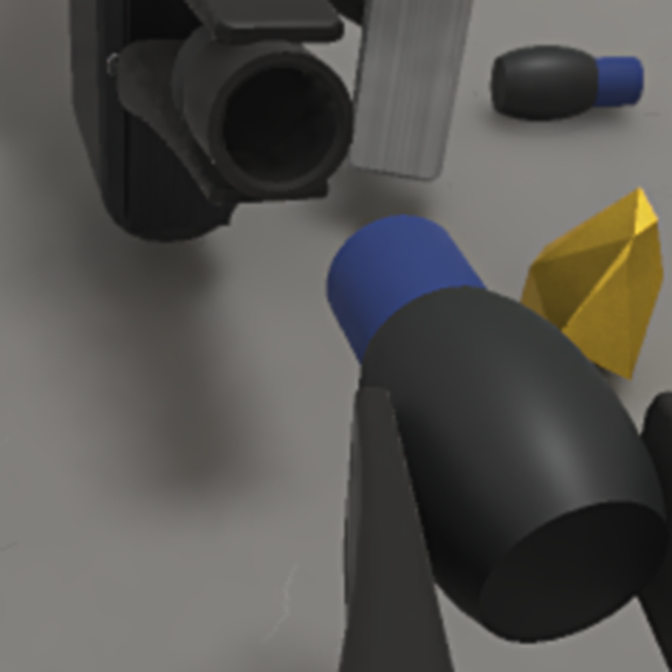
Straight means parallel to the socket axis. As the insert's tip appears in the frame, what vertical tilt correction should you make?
Tip tilted down
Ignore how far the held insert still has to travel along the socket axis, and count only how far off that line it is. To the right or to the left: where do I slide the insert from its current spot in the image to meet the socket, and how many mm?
To the left, 0.7 mm
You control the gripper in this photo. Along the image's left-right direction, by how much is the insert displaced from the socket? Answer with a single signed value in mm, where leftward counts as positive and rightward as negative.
-0.7 mm
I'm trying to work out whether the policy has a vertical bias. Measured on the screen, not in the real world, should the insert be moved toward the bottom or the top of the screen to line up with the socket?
Top
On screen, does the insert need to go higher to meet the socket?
Yes
